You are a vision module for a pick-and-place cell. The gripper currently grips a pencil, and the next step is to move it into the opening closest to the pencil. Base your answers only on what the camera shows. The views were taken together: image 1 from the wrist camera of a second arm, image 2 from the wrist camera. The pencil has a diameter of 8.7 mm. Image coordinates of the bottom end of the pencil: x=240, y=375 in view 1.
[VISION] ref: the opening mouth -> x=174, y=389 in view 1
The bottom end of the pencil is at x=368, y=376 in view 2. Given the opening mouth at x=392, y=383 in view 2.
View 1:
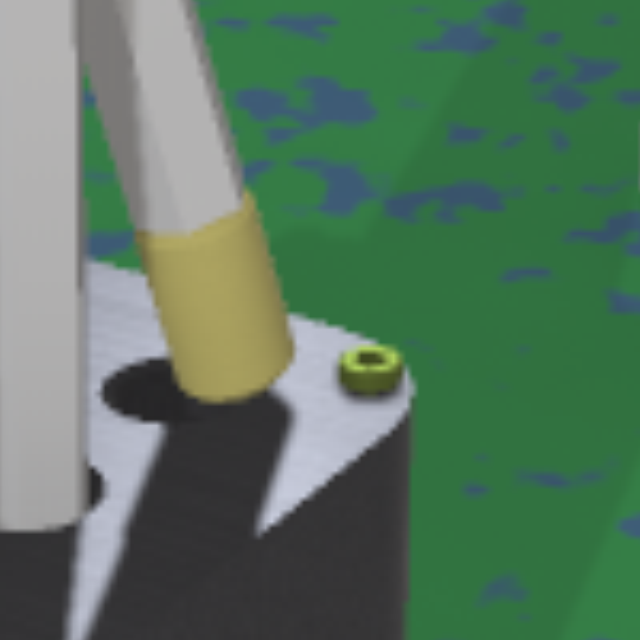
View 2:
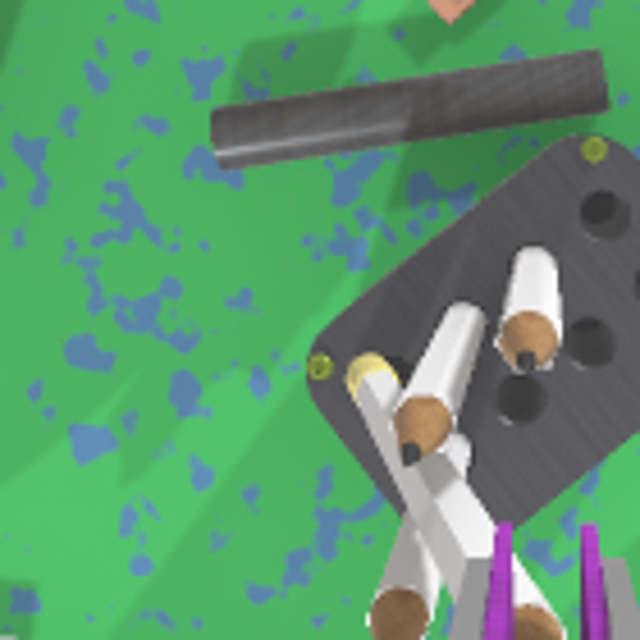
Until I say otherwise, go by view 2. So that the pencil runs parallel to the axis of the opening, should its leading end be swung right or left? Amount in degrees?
14° right

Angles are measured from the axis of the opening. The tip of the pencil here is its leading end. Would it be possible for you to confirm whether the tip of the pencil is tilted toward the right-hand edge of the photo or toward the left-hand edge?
It is tilted toward the left-hand edge.

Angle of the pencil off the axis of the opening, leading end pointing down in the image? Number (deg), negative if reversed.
-1

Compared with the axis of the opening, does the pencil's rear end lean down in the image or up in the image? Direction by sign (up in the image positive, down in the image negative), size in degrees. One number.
-1

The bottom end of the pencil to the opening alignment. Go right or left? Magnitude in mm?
4.5 mm right

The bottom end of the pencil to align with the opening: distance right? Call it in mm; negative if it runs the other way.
+4.5

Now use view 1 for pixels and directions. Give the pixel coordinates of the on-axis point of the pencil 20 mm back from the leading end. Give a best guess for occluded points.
x=170, y=138

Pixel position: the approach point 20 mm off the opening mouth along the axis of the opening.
x=173, y=136

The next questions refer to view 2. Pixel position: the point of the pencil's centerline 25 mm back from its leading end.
x=385, y=406

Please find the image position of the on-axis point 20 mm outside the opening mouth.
x=379, y=405

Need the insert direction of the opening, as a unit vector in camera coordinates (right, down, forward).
[0.03, 0.06, 1.00]

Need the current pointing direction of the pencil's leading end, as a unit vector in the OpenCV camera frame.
[-0.22, 0.03, 0.97]

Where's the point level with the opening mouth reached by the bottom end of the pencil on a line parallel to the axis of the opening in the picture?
x=369, y=375

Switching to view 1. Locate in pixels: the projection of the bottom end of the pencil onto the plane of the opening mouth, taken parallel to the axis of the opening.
x=240, y=387
